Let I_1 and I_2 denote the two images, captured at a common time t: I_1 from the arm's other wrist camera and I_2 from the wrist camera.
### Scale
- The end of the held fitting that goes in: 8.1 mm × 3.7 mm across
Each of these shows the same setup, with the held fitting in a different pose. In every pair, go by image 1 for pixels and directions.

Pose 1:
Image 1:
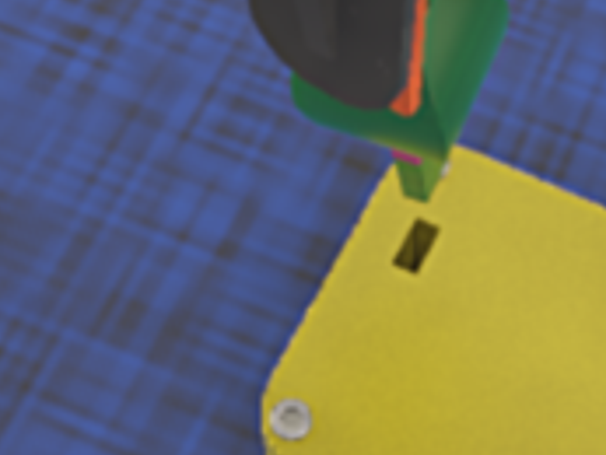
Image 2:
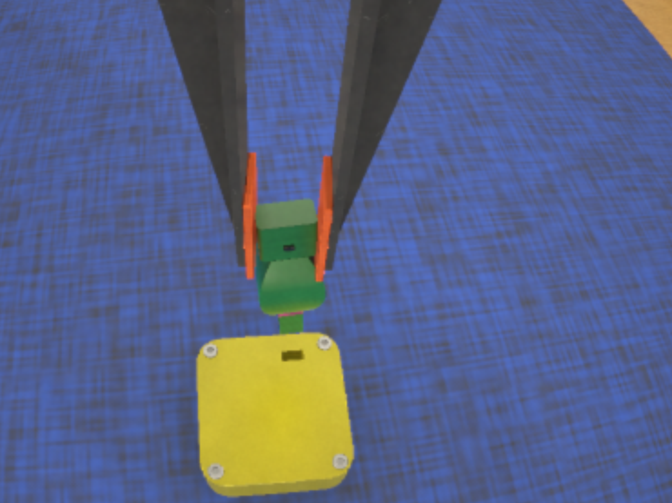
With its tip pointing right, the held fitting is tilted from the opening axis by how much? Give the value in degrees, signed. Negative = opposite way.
8.2
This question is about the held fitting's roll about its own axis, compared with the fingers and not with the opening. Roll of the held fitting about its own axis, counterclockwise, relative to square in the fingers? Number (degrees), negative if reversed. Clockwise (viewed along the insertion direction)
9.5
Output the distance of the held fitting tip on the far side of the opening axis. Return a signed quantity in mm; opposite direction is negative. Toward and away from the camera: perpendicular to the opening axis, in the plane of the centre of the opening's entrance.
-1.8
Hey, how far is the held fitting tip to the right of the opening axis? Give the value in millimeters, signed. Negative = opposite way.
0.6
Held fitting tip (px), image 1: (426, 176)
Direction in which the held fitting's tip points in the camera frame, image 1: [0.10, 0.55, 0.83]

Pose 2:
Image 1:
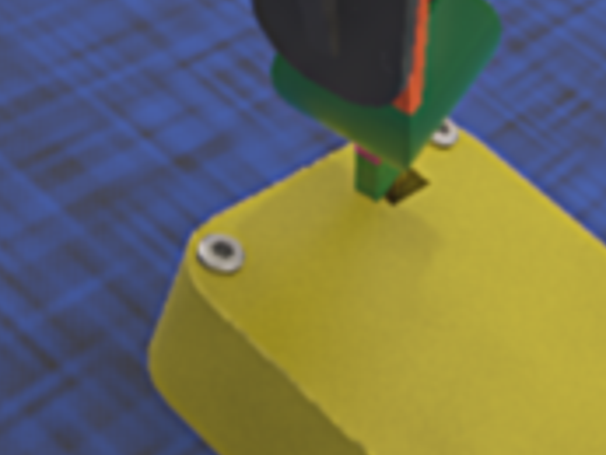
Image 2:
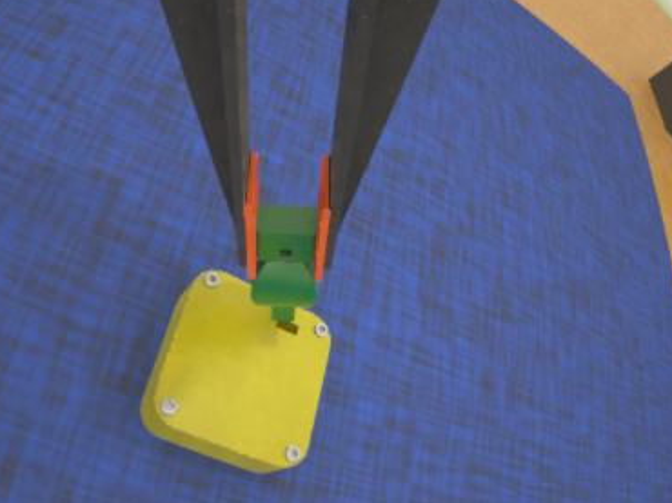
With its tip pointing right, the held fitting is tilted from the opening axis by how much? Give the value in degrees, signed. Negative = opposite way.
10.4
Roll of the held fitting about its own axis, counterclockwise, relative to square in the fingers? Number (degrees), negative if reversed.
0.0
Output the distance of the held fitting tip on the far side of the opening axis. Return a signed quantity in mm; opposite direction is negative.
-2.5
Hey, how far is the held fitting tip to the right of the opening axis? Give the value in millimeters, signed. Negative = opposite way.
-2.8
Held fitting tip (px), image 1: (382, 175)
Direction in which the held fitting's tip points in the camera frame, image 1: [-0.05, 0.54, 0.84]

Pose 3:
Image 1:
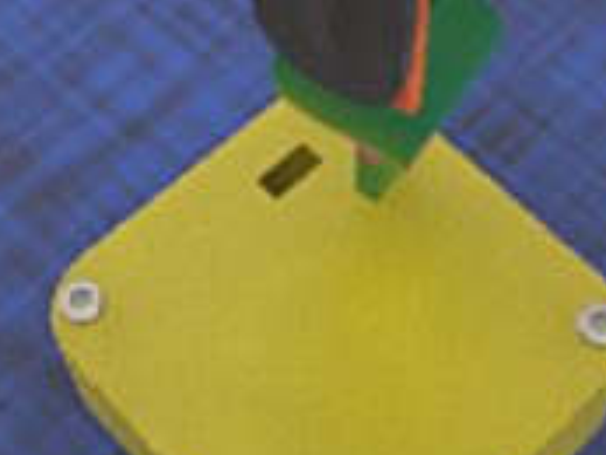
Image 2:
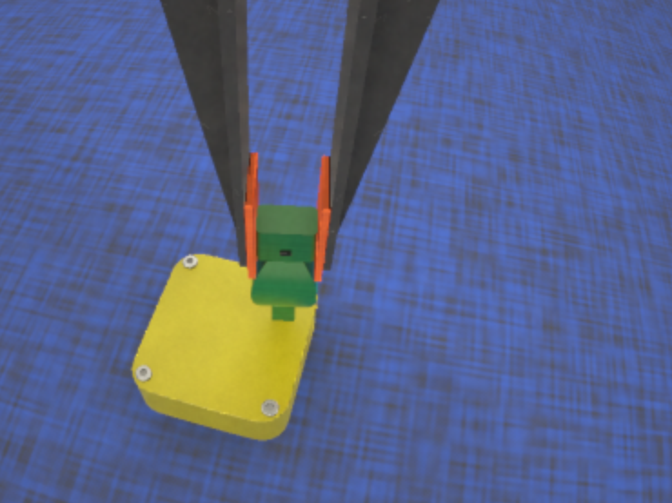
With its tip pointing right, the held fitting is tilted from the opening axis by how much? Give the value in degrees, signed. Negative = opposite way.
-1.3
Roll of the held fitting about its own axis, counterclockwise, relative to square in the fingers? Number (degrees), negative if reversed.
0.0
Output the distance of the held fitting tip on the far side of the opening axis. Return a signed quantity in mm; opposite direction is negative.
-2.0
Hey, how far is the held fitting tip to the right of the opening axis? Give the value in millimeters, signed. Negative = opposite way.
12.0
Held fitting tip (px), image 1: (382, 175)
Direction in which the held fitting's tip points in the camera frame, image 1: [-0.05, 0.54, 0.84]

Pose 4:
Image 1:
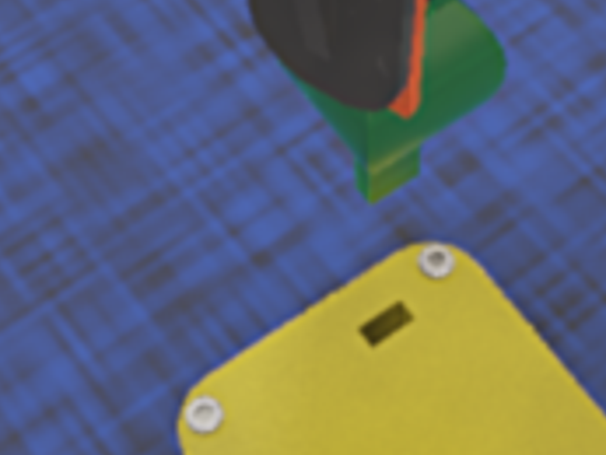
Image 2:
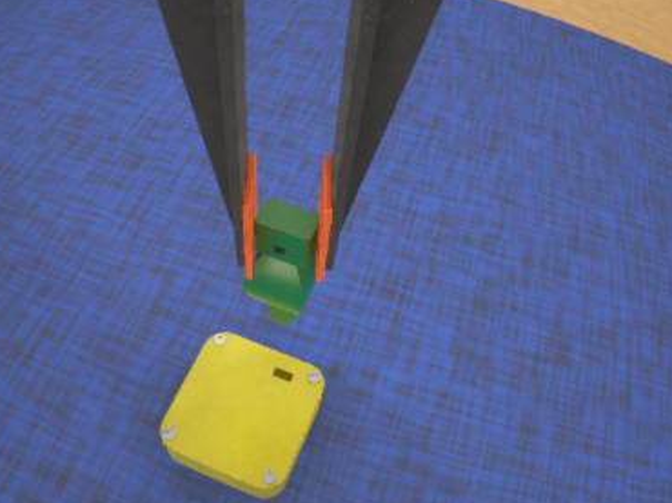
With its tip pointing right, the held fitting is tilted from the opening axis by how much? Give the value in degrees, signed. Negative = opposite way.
0.0
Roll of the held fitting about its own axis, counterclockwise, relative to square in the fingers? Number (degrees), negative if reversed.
-20.8
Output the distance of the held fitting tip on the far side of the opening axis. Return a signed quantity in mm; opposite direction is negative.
-2.1
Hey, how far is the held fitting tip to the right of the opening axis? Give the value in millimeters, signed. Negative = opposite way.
0.0
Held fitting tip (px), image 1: (387, 181)
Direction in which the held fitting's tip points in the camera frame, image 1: [-0.03, 0.56, 0.83]

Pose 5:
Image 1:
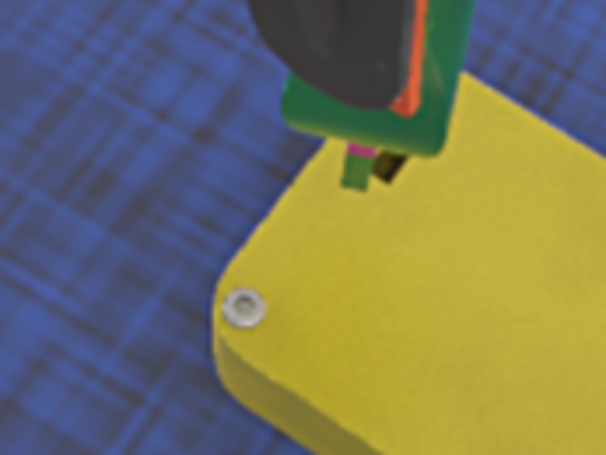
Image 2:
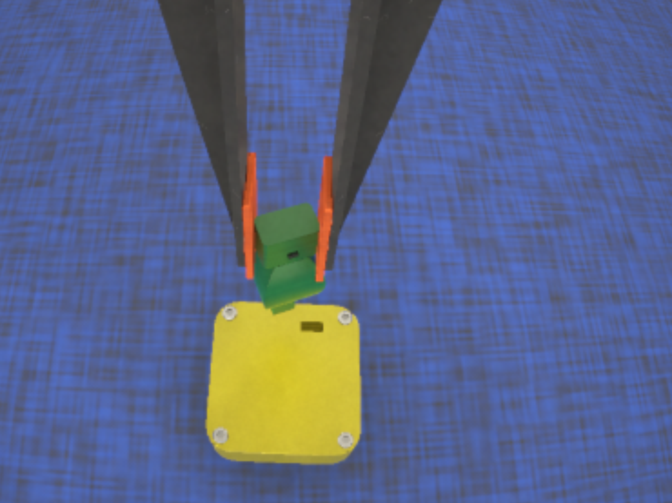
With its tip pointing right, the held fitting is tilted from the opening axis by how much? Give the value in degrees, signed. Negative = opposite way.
-0.2
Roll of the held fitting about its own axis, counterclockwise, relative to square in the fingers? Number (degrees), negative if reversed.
21.8
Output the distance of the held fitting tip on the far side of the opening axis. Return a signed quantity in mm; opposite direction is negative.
-10.4
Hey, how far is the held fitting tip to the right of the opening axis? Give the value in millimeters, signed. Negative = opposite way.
-4.3
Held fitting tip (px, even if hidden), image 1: (359, 164)
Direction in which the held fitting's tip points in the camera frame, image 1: [-0.13, 0.51, 0.85]
